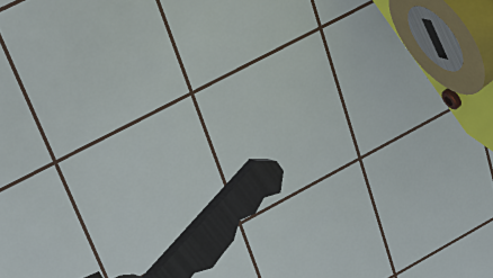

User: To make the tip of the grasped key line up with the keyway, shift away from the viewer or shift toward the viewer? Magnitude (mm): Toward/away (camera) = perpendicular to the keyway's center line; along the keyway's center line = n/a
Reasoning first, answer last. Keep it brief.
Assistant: Leading end at (275, 164), keyway at (435, 38)
Gap along the axis ≈ 38.9 mm
Pushed straight in, it lands at (436, 41)
Its miss has a component of 0.7 px away from the viewer
Scale that way ≈ 2.38 px/mm
Offset = 0.7 / 2.38 = 0.3 mm
Answer: 0.3 mm toward

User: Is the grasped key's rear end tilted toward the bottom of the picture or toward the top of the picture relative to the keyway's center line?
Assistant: Down

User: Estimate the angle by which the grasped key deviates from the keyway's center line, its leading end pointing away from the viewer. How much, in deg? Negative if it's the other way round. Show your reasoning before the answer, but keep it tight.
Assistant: If it were straight, the grasped key would be seen about 75° from end-on
It's seen about 70° from end-on
Its rear end leans 75 - 70 = 5° toward the viewer, so its leading end points away from the viewer
Answer: 5

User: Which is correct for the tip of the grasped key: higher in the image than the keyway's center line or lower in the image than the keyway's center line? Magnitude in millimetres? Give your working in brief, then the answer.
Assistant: Leading end at (275, 164), keyway at (435, 38)
Gap along the axis ≈ 38.9 mm
Pushed straight in, it lands at (436, 41)
Its miss has a component of 2.9 px toward the bottom of the picture
Scale that way ≈ 5.34 px/mm
Offset = 2.9 / 5.34 = 0.5 mm
Answer: 0.5 mm lower

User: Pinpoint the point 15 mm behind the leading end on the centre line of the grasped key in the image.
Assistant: (222, 223)

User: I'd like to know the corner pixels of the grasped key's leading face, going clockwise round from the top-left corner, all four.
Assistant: (267, 158), (276, 161), (283, 170), (274, 168)

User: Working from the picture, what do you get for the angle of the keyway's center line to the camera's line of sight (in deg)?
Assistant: 65

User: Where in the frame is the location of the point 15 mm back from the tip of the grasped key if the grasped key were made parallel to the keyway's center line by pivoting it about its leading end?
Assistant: (211, 214)
